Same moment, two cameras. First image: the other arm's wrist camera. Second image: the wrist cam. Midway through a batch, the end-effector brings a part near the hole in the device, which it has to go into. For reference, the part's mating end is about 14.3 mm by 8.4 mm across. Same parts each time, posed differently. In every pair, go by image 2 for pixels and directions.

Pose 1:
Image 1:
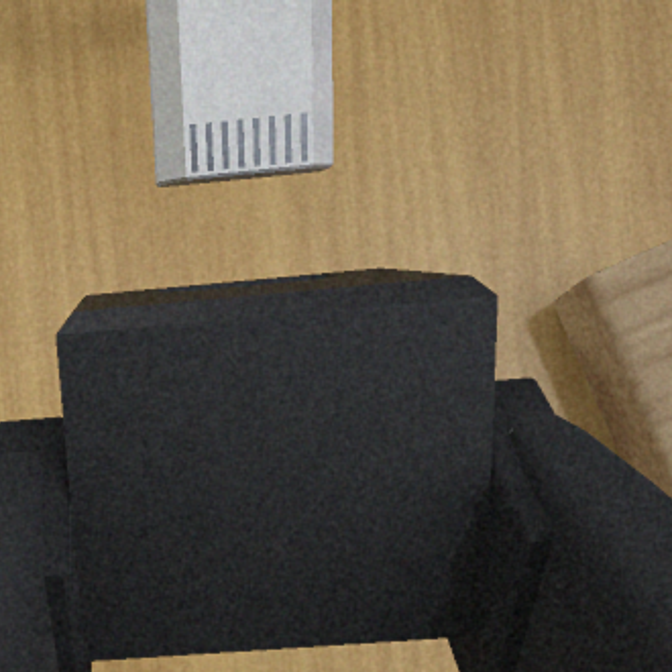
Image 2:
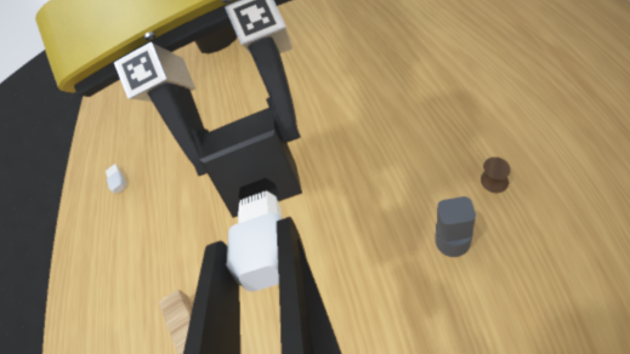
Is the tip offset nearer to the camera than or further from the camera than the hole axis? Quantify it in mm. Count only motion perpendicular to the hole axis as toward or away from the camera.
0 mm

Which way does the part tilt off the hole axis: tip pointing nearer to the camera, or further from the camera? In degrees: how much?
0°

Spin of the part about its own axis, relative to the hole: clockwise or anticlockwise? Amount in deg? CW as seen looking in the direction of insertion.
0°

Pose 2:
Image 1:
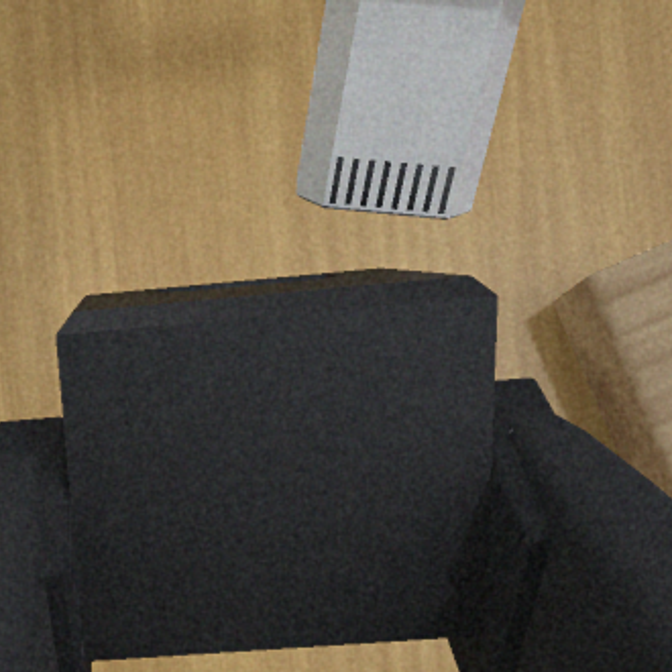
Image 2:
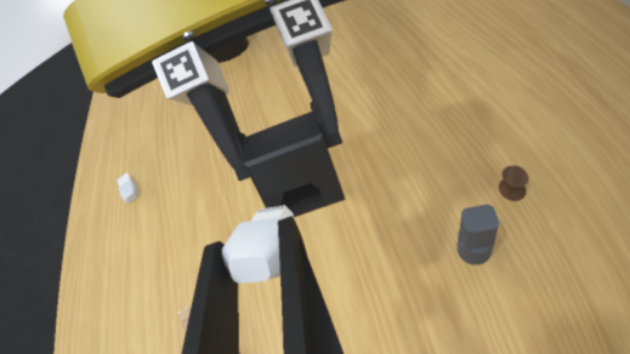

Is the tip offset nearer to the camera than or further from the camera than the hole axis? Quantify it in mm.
3 mm further

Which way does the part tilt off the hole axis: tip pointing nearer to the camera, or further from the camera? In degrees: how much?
13° further

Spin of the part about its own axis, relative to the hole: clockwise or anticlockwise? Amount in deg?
8° clockwise

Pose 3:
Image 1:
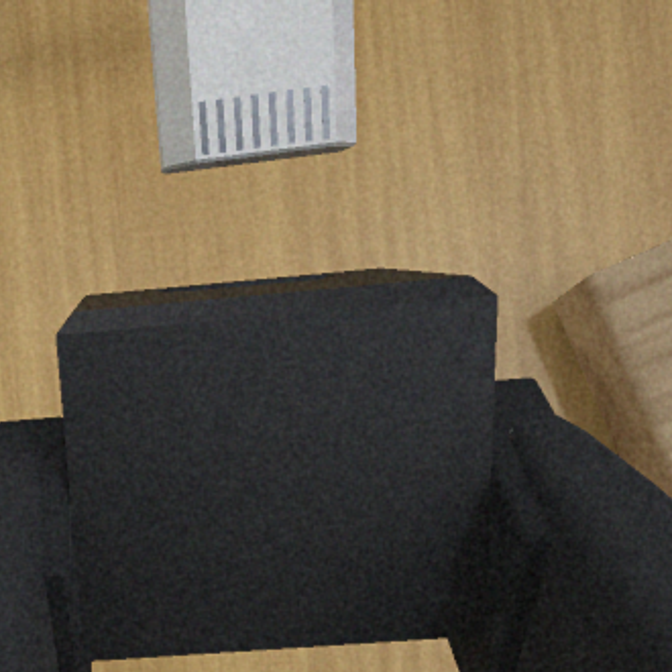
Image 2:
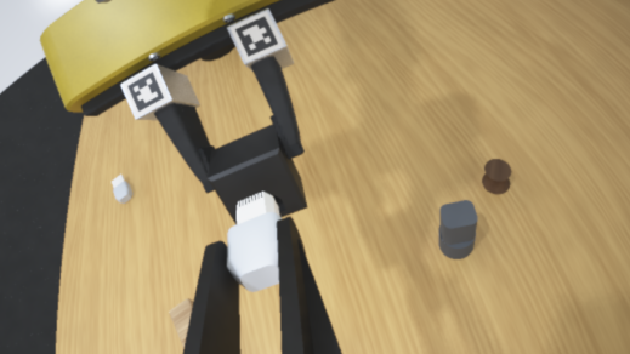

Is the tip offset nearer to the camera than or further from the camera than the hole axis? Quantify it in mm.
8 mm nearer

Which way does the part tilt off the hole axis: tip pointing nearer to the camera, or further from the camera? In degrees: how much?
0°

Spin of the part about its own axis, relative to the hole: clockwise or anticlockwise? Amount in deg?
1° anticlockwise
